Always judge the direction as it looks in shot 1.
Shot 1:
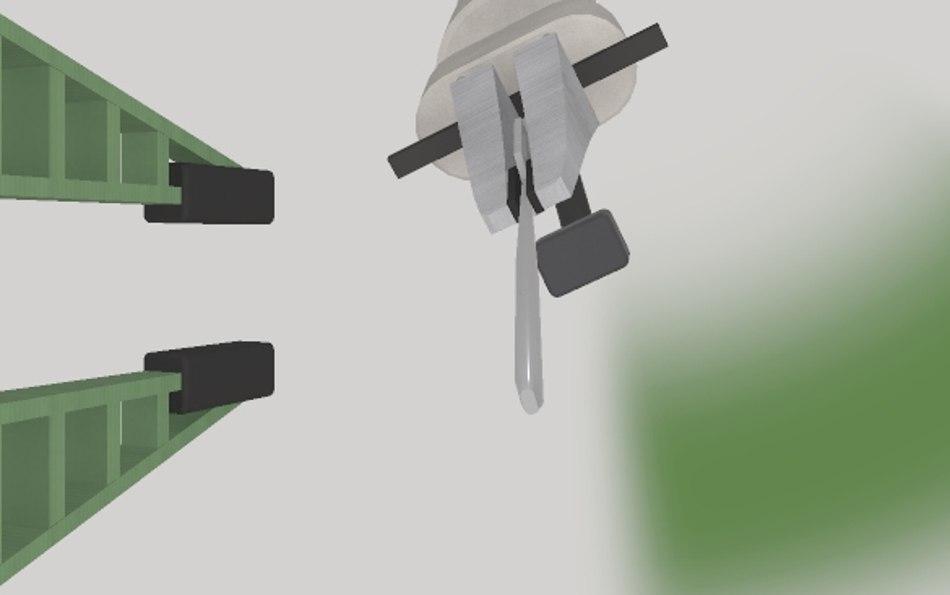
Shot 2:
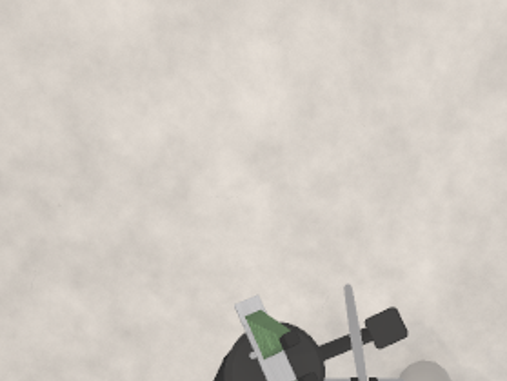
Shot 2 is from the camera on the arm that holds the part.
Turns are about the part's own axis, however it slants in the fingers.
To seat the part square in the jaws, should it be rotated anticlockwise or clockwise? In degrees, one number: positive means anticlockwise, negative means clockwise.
11.7
